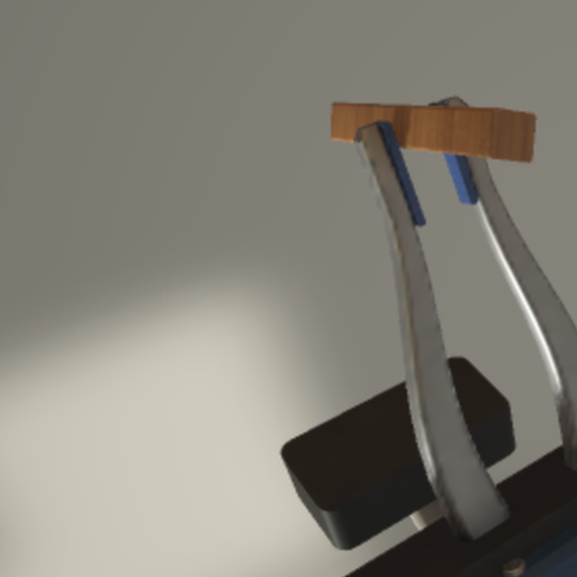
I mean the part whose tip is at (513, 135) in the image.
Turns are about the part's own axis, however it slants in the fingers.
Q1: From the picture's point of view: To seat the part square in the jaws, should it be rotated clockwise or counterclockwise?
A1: counterclockwise
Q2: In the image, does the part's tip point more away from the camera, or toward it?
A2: toward
